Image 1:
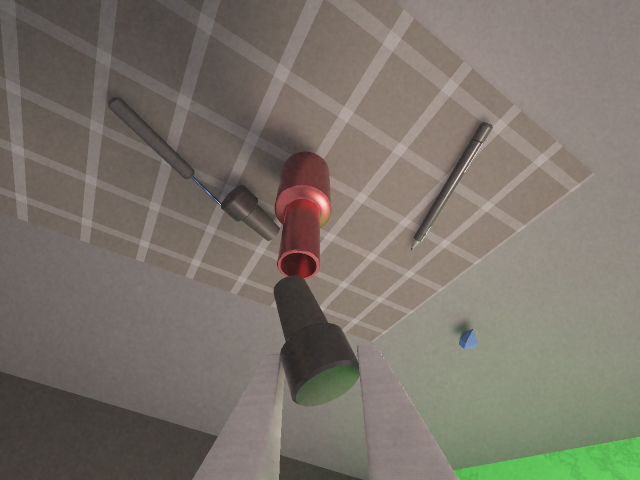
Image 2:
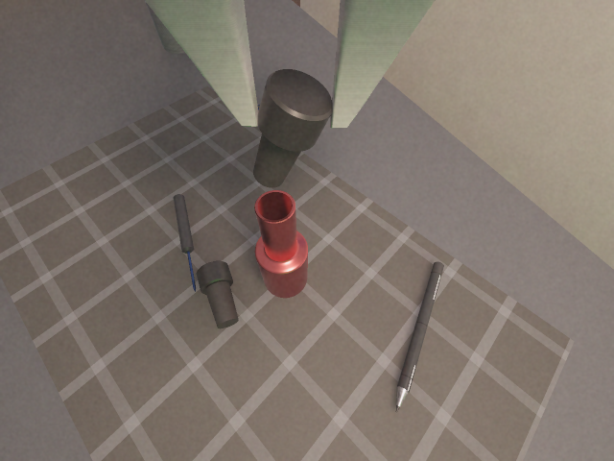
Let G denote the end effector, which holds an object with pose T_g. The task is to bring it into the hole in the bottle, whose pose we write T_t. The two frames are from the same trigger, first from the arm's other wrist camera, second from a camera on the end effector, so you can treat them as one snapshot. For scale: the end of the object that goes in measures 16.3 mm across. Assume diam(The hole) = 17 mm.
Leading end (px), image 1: (290, 288)
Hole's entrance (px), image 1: (298, 266)
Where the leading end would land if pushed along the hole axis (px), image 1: (292, 259)
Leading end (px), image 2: (269, 174)
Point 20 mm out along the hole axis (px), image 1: (295, 300)
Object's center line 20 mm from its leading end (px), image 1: (305, 326)
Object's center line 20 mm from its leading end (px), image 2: (281, 142)
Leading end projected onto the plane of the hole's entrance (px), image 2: (272, 198)
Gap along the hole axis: 16.9 mm
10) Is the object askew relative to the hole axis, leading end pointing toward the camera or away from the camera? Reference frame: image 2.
Away
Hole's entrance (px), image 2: (275, 205)
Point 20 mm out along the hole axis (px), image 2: (270, 177)
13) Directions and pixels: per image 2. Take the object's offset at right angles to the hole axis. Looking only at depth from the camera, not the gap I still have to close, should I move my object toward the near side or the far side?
Toward the near side.
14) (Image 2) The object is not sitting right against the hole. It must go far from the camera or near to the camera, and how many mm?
Near to the camera, by 4.7 mm.
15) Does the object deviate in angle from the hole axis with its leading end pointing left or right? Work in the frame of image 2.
Left
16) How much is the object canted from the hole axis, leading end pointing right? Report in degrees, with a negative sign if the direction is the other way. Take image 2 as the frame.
-20
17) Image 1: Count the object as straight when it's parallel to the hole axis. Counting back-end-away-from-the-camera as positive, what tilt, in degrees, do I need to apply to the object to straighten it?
5 degrees
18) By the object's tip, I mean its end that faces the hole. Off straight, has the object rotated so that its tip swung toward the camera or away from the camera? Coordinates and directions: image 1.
Away from the camera
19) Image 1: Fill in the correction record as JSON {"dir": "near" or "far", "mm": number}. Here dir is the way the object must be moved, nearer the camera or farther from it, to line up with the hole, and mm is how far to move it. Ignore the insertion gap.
{"dir": "far", "mm": 3.8}
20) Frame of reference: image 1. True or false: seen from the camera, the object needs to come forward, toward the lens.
False
